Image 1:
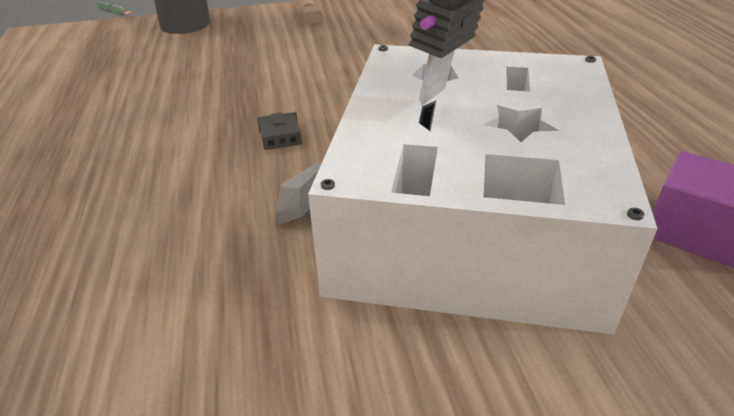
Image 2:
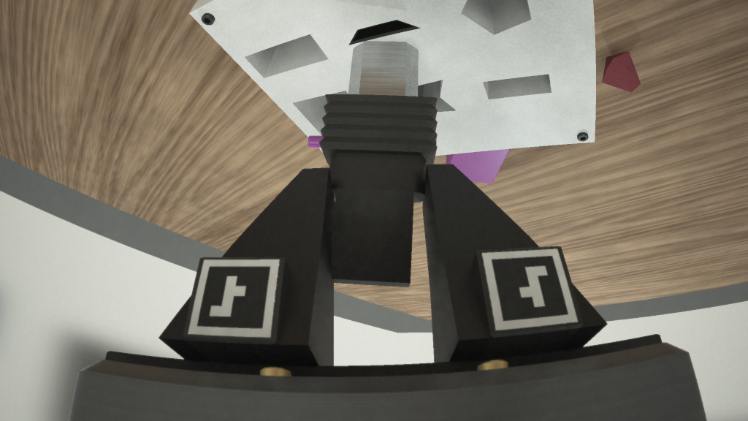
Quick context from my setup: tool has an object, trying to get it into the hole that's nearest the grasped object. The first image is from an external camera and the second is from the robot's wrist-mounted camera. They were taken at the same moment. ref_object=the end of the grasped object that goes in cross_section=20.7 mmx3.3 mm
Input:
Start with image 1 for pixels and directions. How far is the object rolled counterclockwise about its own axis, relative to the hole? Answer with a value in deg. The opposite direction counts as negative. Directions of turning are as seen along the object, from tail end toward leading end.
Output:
-23
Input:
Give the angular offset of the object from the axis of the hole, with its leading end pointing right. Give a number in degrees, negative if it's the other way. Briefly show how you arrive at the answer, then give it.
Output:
Leading end at (429, 96)
30 mm back along its center line: (447, 24)
If it were straight, that would be at (433, 22)
The difference has a component of 13.3 px right
At about 2.72 px/mm, that's 13.3 / 2.72 = 4.9 mm
Its tail end leans asin(4.9 / 30) = 9° that way, so its leading end points left
Answer: -9
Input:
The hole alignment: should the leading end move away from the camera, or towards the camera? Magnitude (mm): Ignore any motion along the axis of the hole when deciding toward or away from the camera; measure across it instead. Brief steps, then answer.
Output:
Image 1: leading end at (429, 96), hole at (426, 114)
Image 2: leading end at (385, 44), hole at (380, 30)
Let g be the gap along the axis, d the offset away from image 1's camera, and s the offset to the right in image 1
s ≈ 0.8 mm
In image 1 it looks 7.5 mm out along the axis: 0.87 g + 0.49 d = 7.5
In image 2 it looks 3.9 mm out along the axis: 0.66 g - 0.46 d + 0.6 s = 3.9
Solving: g = 7.1 mm, d = 2.7 mm
Answer: towards, 2.7 mm
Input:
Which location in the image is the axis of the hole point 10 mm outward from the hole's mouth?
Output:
(428, 92)
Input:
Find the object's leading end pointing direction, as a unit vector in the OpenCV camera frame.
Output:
[-0.14, 0.76, 0.64]
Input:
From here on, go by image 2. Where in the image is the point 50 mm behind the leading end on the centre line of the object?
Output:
(375, 195)
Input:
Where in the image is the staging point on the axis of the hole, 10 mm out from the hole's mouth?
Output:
(375, 50)
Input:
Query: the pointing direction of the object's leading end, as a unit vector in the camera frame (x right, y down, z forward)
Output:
[0.06, -0.96, 0.26]
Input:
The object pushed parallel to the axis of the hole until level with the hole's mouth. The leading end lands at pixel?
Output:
(388, 30)
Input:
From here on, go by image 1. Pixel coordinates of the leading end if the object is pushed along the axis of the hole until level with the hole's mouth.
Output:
(429, 111)
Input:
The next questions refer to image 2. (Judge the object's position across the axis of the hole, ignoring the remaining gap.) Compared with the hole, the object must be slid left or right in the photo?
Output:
Left
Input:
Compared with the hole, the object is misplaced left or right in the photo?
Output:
Right
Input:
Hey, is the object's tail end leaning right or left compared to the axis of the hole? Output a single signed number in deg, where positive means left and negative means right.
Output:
-6
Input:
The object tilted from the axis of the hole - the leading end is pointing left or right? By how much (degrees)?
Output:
left, 6°
